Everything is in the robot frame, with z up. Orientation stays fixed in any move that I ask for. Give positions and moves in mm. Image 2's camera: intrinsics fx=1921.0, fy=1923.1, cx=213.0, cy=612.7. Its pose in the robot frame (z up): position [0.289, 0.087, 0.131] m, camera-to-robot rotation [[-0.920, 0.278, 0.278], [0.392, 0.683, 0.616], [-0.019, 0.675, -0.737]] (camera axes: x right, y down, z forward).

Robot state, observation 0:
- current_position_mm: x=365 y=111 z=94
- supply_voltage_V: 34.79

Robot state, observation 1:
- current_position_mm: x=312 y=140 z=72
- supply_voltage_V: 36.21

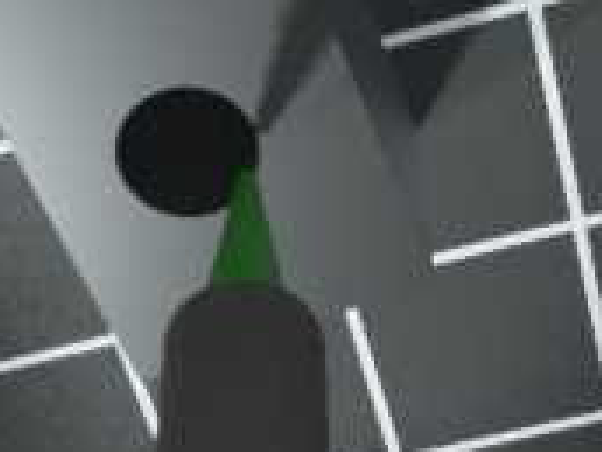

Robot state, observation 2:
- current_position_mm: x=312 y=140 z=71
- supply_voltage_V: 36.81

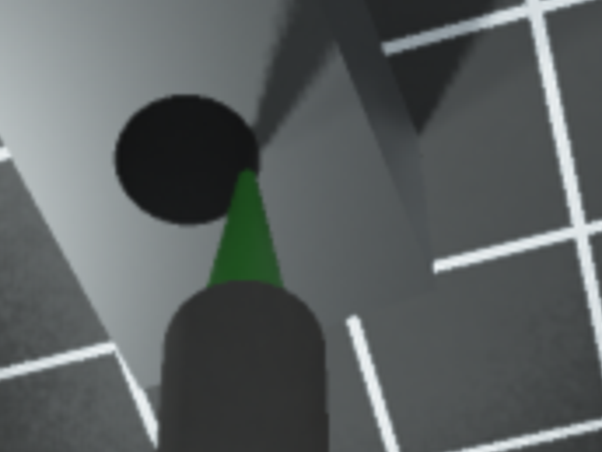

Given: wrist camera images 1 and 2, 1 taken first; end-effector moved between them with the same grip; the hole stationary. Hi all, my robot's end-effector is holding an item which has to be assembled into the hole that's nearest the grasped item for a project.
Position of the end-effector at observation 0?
x=365 y=111 z=94
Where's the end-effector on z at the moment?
71
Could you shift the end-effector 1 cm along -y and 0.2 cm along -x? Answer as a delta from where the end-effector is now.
x=-2 y=-10 z=0
